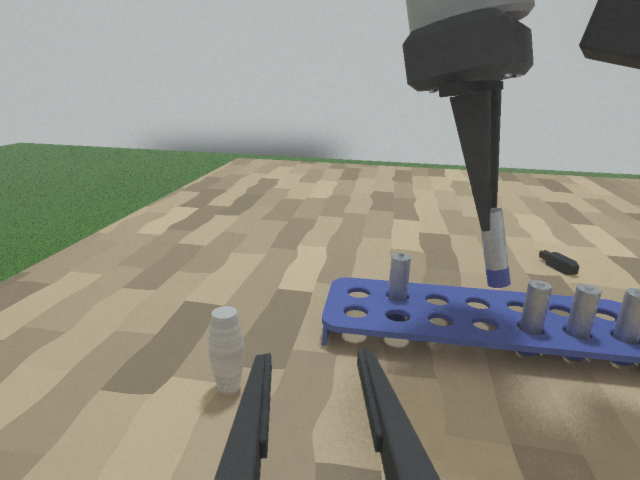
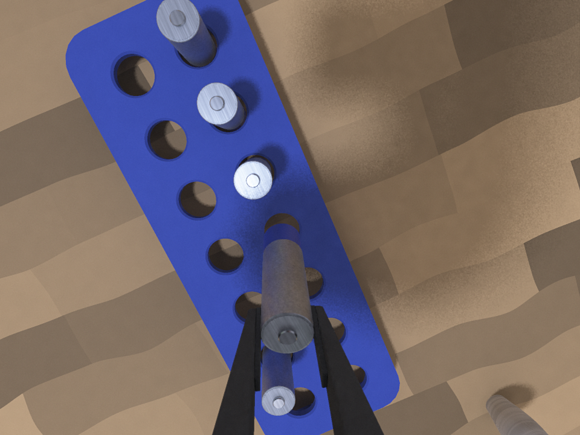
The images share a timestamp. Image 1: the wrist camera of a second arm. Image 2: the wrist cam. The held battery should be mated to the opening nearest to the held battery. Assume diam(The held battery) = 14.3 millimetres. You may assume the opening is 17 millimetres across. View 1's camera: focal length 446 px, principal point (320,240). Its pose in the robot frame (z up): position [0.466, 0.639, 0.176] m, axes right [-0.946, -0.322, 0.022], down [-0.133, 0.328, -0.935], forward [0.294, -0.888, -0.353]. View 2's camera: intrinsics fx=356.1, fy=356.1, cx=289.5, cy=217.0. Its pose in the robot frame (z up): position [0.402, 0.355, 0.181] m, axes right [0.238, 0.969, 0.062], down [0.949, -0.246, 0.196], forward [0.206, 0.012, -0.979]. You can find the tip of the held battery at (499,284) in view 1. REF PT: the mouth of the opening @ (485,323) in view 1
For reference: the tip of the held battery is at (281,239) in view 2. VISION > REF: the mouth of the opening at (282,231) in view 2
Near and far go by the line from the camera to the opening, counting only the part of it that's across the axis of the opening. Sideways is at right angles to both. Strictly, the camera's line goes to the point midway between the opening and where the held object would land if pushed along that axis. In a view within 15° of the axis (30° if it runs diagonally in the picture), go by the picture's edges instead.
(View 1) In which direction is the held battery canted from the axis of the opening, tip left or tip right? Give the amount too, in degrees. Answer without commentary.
Right, 15°

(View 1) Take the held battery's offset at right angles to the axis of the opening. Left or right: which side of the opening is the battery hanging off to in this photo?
right

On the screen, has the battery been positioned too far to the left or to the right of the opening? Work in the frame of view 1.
It has been positioned too far to the right.

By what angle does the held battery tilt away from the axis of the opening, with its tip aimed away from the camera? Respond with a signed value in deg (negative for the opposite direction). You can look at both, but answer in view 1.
-3

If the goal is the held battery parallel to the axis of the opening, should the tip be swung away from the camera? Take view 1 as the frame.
Yes
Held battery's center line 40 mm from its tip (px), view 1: (492,225)
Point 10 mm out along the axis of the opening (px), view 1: (487,310)
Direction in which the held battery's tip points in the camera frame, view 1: [0.19, 0.96, 0.20]
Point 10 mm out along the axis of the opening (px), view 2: (283,236)
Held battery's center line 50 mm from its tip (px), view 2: (287,334)
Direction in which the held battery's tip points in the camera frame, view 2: [-0.05, -0.45, 0.89]
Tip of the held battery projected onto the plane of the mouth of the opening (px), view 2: (279,223)
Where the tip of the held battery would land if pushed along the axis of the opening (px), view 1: (491,323)
